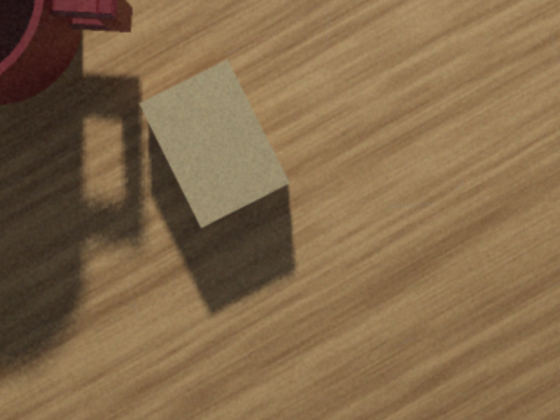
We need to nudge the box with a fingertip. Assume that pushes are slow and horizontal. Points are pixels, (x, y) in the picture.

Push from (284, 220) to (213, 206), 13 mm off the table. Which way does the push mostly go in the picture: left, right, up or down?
left

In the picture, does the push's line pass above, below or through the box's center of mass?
Below it

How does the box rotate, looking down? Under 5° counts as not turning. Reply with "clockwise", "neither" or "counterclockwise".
clockwise
